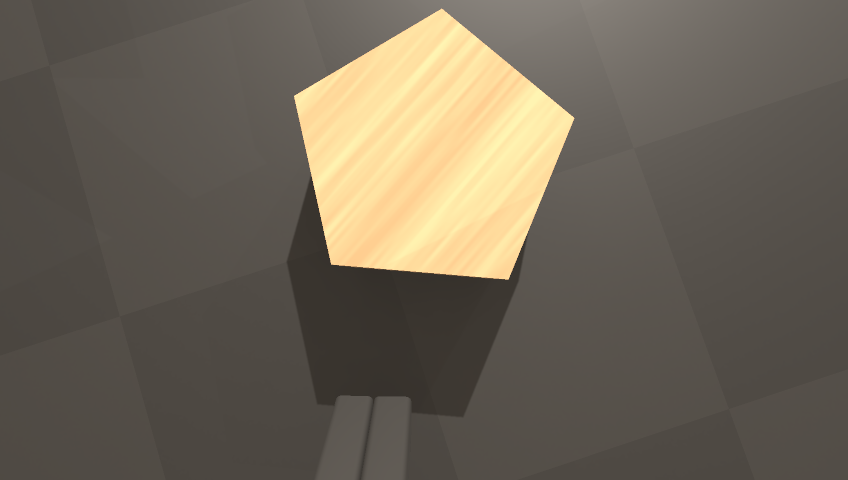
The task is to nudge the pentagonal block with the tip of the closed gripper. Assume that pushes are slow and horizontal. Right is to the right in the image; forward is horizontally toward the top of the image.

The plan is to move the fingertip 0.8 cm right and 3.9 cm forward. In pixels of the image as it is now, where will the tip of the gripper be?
[419, 207]

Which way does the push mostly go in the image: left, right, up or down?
up

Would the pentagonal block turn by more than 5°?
No
